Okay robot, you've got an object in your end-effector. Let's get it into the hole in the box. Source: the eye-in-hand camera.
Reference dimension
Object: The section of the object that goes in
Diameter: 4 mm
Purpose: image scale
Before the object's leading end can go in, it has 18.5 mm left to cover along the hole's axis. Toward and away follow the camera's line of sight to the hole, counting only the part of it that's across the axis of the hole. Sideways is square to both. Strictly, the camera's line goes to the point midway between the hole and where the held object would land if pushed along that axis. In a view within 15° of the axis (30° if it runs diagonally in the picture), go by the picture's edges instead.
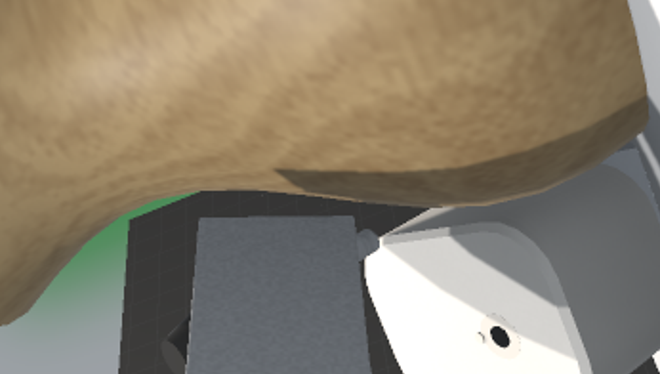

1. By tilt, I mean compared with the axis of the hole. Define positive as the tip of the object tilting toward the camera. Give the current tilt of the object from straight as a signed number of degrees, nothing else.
2

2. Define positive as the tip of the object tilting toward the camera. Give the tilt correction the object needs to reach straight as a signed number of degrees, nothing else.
-2

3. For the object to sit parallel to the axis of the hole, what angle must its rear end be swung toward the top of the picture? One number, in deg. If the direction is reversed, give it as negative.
1

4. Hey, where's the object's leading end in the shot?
x=373, y=238

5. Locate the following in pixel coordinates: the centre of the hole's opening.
x=500, y=336

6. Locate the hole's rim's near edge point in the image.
x=507, y=333

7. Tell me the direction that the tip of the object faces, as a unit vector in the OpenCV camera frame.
[0.76, -0.45, 0.47]

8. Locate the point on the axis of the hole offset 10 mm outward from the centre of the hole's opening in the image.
x=462, y=363

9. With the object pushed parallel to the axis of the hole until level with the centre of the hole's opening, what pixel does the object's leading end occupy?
x=450, y=194
